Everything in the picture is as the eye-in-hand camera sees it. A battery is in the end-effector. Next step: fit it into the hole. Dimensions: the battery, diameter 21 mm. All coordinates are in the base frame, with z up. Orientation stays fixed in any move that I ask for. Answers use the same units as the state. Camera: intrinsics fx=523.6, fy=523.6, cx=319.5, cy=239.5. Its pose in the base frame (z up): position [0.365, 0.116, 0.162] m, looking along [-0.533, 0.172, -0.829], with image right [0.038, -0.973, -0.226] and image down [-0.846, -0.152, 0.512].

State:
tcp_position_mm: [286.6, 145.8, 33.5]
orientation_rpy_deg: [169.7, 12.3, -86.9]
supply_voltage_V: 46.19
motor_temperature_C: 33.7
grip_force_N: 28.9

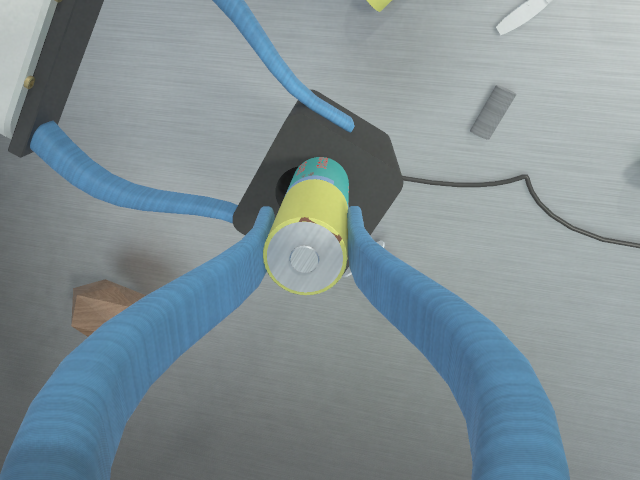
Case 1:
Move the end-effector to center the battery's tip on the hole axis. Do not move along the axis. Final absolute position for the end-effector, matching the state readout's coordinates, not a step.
[282.1, 152.0, 35.3]
